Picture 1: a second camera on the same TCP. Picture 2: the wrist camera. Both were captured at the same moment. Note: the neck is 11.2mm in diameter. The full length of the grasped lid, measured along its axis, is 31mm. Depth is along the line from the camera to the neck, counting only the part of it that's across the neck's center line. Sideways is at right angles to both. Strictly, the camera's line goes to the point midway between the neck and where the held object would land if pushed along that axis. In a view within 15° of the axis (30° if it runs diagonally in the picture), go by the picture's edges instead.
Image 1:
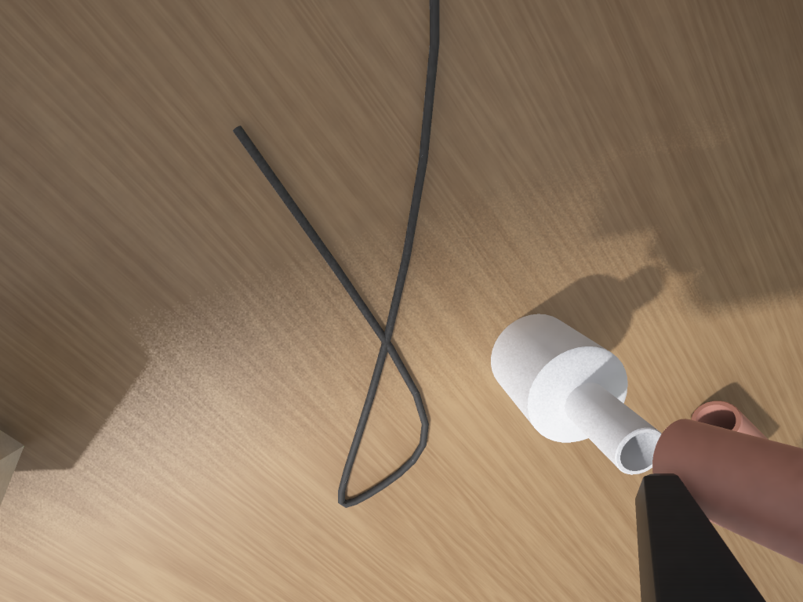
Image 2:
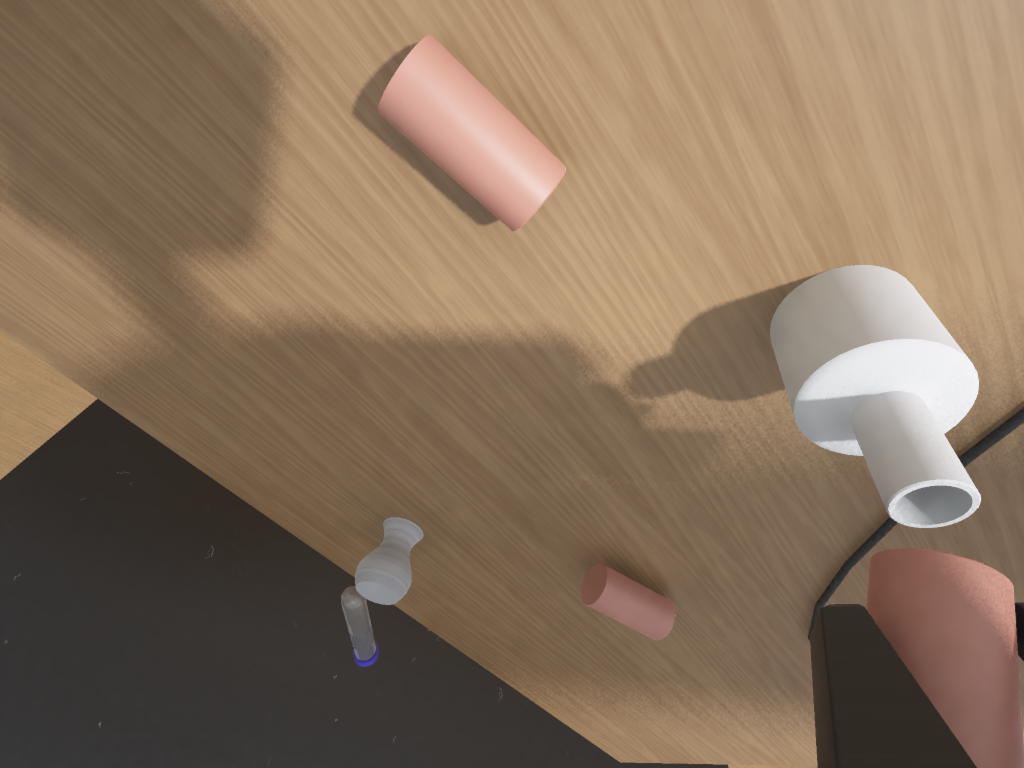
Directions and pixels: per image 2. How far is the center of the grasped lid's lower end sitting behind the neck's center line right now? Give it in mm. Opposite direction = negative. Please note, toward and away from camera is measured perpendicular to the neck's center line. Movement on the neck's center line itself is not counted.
3
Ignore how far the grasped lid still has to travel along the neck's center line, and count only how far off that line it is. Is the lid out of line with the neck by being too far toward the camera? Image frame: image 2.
No
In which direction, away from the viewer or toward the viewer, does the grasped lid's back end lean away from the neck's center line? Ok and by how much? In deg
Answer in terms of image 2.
Away, 5°
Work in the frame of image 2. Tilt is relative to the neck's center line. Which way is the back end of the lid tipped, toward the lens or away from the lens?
Away from the lens
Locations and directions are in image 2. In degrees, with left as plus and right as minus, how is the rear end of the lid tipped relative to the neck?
+20°
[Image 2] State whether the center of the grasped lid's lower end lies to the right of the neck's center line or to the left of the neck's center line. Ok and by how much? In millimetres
Left, 3 mm
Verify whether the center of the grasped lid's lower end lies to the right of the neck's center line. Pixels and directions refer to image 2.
No
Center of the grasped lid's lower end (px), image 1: (680, 460)
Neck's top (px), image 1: (641, 452)
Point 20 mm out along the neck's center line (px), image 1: (733, 534)
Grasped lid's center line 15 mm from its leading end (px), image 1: (784, 497)
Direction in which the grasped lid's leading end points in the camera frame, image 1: [-0.37, 0.01, 0.93]
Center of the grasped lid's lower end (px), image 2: (936, 573)
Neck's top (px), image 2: (932, 505)
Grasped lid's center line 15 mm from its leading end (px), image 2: (935, 688)
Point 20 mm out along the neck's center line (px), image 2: (1004, 647)
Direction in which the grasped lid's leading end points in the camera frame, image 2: [0.40, -0.78, 0.48]
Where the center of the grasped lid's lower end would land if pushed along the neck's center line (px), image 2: (913, 522)
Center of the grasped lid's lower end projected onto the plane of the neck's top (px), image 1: (646, 433)
